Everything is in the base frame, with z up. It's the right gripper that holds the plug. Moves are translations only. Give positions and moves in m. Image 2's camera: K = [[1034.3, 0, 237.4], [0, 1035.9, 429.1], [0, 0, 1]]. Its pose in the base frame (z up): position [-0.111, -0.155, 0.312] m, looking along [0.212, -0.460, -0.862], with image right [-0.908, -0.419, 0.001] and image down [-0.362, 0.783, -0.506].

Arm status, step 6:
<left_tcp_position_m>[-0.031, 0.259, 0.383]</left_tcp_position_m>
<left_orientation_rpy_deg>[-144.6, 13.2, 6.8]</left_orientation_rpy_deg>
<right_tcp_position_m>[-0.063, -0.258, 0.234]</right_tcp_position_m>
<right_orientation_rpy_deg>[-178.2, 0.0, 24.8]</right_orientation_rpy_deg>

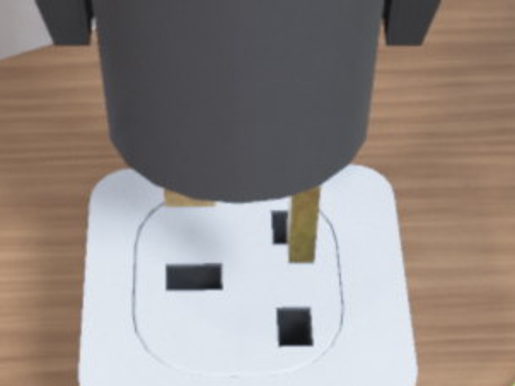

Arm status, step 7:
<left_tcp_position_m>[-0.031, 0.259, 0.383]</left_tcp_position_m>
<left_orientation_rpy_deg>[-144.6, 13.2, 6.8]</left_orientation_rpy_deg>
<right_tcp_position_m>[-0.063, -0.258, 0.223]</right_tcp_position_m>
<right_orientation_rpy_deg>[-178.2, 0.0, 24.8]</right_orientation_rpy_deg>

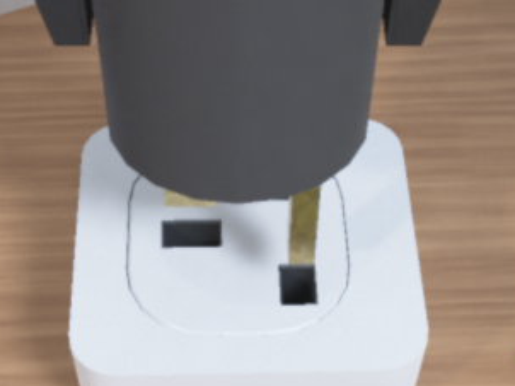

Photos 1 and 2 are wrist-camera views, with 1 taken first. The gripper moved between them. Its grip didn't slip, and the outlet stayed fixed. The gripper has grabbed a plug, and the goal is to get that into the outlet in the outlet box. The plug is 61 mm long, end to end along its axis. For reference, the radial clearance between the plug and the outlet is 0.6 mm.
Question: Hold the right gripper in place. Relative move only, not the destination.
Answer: [0.000, 0.000, 0.000]

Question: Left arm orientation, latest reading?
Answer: [-144.6, 13.2, 6.8]
